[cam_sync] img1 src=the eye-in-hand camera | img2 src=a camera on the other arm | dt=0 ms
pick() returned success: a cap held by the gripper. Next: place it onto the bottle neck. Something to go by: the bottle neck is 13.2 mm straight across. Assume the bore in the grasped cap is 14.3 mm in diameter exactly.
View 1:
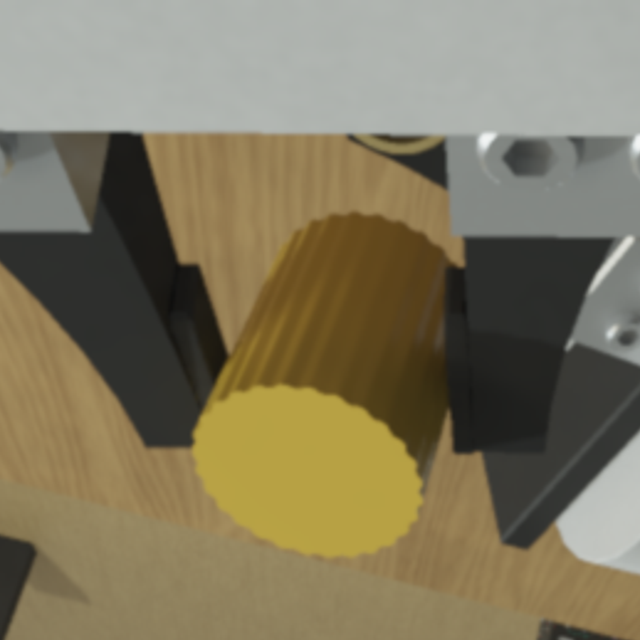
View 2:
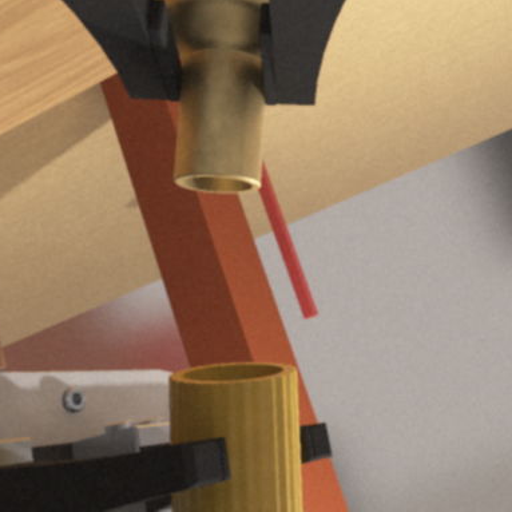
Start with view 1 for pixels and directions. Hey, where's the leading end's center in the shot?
(372, 301)
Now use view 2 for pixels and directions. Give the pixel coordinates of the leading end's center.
(233, 372)
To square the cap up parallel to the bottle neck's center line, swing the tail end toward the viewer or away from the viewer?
Toward
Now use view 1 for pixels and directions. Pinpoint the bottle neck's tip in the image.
(398, 94)
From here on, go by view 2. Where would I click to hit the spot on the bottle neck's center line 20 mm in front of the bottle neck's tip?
(208, 318)
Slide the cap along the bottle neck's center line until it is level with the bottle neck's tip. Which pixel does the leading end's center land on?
(244, 183)
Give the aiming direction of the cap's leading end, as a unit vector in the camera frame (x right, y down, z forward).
[-0.04, -1.00, 0.09]
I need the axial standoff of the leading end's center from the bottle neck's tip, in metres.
0.0274 m
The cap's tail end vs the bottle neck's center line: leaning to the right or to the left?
Right
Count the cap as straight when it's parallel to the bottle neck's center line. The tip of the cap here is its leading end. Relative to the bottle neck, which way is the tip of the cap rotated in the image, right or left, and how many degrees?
Left, 5.5 degrees
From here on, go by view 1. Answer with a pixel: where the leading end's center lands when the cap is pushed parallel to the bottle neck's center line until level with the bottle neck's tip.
(394, 138)
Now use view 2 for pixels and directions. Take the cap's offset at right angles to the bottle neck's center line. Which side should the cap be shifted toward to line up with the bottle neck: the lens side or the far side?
the far side
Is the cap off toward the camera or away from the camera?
toward the camera
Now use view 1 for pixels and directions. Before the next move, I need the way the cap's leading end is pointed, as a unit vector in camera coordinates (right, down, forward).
[0.16, -0.74, 0.65]
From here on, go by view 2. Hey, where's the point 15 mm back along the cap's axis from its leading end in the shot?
(236, 481)
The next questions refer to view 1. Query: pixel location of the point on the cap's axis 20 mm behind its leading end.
(314, 457)
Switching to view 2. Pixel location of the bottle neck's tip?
(217, 184)
